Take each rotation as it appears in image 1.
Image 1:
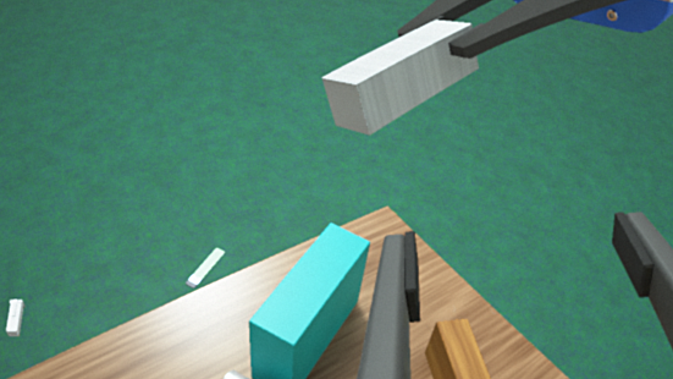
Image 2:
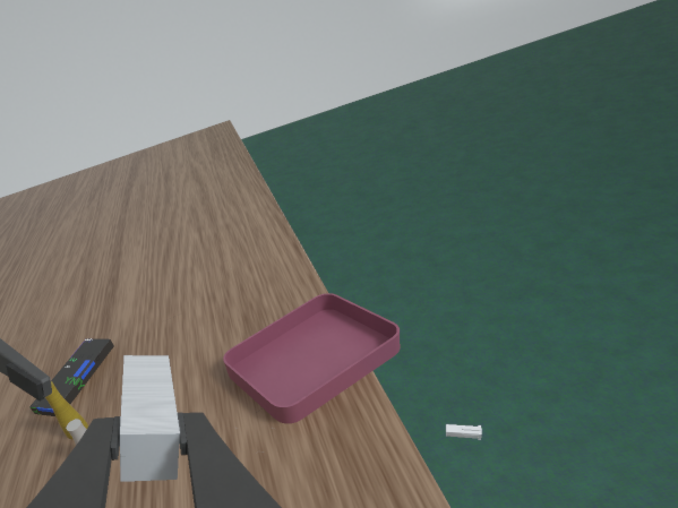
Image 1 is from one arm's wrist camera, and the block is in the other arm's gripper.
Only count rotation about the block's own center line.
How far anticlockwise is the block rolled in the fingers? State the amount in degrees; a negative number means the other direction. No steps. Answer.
4

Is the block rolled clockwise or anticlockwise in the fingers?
Anticlockwise
